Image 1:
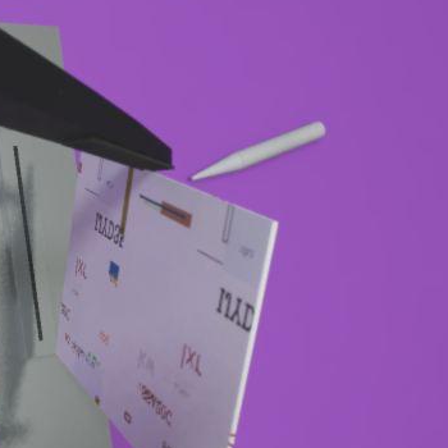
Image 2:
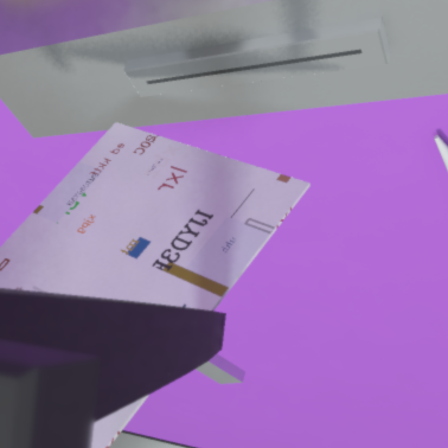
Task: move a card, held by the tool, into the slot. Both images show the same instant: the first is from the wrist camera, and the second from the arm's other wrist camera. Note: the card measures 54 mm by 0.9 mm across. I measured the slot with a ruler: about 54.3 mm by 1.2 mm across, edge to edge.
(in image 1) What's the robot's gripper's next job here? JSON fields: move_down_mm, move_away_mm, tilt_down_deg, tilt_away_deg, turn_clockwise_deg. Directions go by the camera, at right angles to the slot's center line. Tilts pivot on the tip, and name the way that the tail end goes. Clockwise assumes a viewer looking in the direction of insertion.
{"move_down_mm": -3.7, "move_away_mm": 0.4, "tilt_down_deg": -17, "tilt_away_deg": 11, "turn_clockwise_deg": -8}
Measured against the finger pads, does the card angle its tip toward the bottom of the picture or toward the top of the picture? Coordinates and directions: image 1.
Up
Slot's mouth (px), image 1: (28, 244)
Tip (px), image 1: (69, 252)
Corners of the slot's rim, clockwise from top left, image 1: (13, 149), (17, 149), (42, 336), (38, 337)
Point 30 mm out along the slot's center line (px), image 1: (78, 235)
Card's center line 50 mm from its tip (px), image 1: (149, 316)
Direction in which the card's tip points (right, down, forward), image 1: [-0.42, -0.31, 0.85]
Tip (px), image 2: (204, 150)
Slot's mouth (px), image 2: (244, 68)
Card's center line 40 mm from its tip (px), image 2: (98, 274)
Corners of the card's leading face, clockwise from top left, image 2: (120, 123), (304, 180), (304, 183), (121, 125)
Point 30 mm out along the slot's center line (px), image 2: (213, 169)
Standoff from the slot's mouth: 25 mm
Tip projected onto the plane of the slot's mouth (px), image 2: (229, 69)
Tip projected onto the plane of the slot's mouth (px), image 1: (29, 257)
